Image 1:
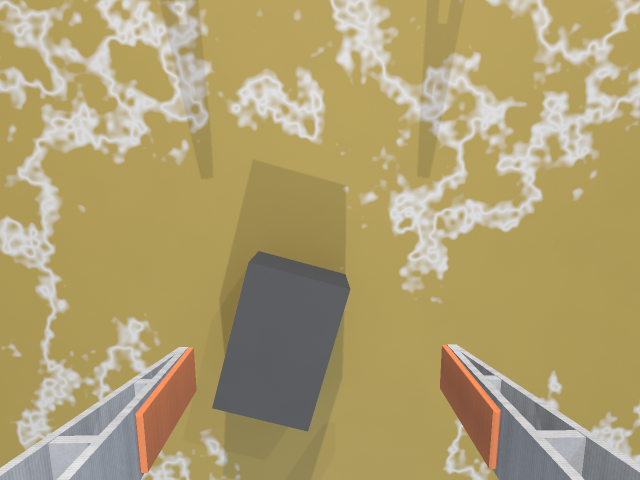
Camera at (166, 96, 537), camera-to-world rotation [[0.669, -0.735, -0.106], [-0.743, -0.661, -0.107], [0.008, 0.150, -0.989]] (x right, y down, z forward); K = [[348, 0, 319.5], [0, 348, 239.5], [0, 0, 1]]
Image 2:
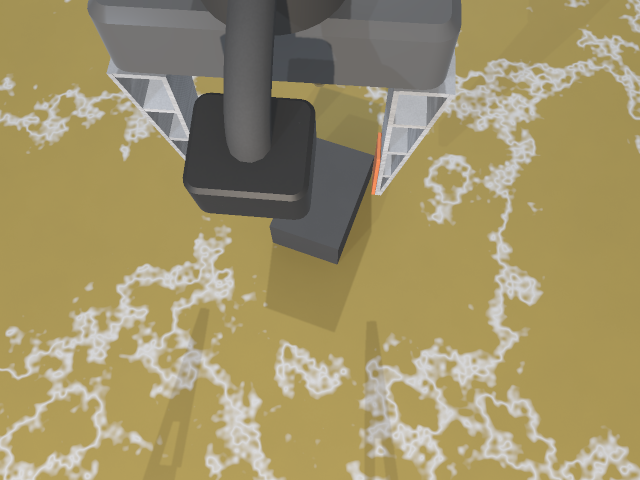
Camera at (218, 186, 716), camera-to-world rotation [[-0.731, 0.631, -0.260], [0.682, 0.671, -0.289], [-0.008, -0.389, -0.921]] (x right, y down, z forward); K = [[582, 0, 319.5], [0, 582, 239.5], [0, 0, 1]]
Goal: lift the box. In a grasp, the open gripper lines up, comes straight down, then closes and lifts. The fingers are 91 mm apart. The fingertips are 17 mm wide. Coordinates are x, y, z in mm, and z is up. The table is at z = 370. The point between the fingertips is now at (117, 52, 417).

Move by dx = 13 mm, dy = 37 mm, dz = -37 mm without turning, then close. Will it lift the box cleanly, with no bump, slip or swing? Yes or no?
No

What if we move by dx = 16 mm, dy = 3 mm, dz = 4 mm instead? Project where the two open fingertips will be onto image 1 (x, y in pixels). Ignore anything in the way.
(212, 338) and (468, 335)

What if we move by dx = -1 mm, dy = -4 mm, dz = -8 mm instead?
(209, 365) and (438, 363)

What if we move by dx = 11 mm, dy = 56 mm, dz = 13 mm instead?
(65, 254) and (354, 252)
